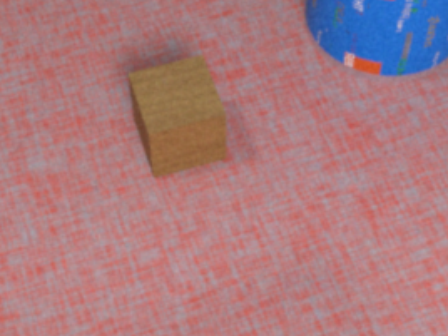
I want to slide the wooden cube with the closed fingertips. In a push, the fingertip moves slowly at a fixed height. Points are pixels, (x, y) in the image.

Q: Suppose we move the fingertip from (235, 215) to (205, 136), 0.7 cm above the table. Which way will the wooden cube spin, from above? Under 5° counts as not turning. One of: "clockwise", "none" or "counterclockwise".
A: counterclockwise
